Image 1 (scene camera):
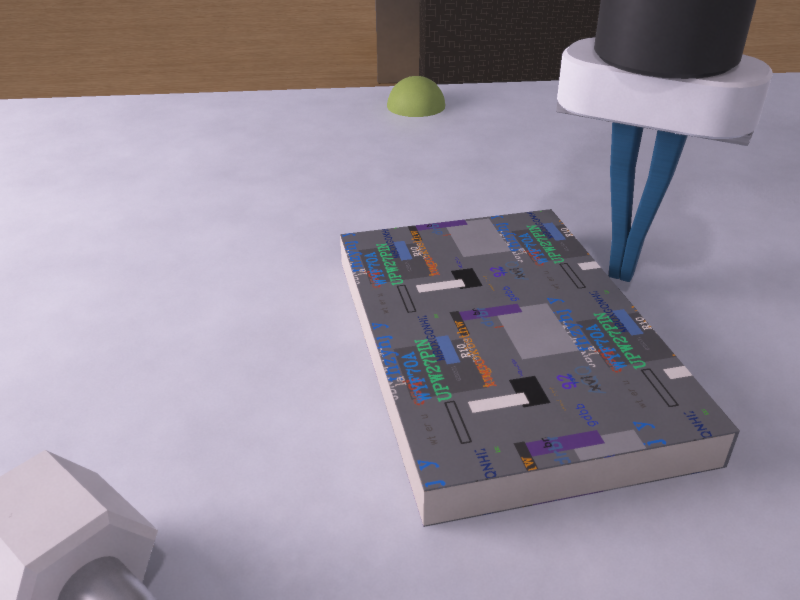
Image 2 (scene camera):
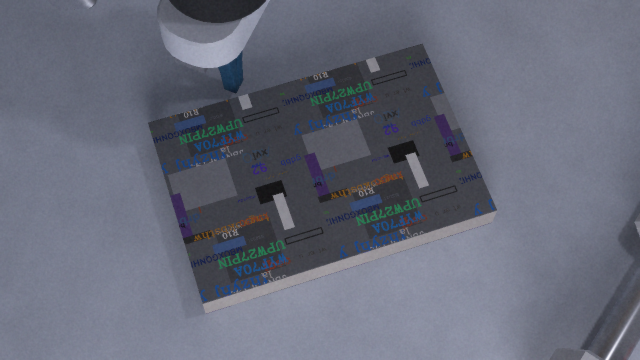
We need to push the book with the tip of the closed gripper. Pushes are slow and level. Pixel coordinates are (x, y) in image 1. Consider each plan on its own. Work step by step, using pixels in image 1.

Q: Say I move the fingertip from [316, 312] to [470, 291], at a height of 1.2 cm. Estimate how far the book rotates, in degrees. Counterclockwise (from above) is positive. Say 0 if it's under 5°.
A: Center of mass: [501, 331]
Looking along the push, its line passes 3.8 cm left of the center of mass.
Pushing on the left turns it clockwise.
Answer: -24

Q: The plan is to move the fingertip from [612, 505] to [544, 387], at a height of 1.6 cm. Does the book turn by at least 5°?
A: Center of mass: [501, 331]
Looking along the push, its line passes 0.2 cm right of the center of mass.
That leaves almost no lever to turn it.
Answer: No

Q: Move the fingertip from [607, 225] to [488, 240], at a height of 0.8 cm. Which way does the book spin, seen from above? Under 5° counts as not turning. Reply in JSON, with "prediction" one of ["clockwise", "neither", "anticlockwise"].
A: Center of mass: [501, 331]
Looking along the push, its line passes 9.8 cm right of the center of mass.
Pushing on the right turns it counterclockwise.
Answer: {"prediction": "anticlockwise"}

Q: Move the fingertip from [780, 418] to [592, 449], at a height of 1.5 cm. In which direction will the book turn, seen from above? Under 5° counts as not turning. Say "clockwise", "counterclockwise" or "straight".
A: Center of mass: [501, 331]
Looking along the push, its line passes 9.1 cm left of the center of mass.
Pushing on the left turns it clockwise.
Answer: clockwise

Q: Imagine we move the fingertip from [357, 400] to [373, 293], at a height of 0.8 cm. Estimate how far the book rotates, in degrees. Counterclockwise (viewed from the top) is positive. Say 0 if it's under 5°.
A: Center of mass: [501, 331]
Looking along the push, its line passes 7.2 cm left of the center of mass.
Pushing on the left turns it clockwise.
Answer: -9
